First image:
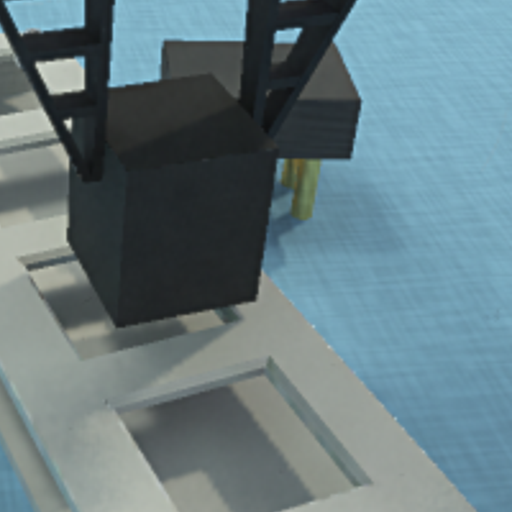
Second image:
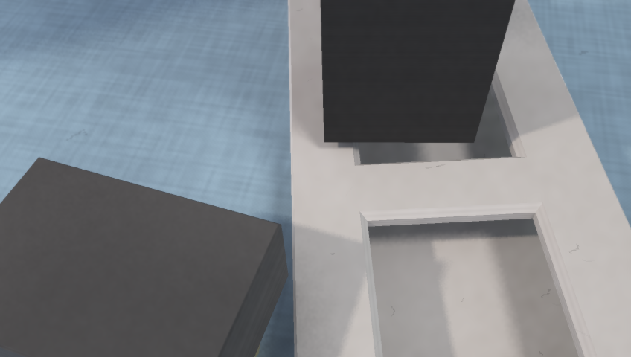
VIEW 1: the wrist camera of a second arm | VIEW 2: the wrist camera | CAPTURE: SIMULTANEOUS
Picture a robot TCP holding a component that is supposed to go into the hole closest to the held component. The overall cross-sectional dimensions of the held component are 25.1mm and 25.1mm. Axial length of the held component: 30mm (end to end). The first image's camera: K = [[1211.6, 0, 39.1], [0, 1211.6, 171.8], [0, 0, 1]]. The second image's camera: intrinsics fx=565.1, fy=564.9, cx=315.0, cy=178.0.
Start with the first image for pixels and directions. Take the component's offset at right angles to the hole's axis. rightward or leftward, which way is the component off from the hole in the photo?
rightward
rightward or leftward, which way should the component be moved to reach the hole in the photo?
leftward
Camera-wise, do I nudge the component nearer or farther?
nearer
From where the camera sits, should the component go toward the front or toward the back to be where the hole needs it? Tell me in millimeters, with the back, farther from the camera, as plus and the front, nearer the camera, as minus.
-2.6 mm
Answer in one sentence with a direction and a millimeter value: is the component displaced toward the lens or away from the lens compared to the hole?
It is displaced 2.6 mm away from the lens.
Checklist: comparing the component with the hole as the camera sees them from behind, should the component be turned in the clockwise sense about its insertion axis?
No
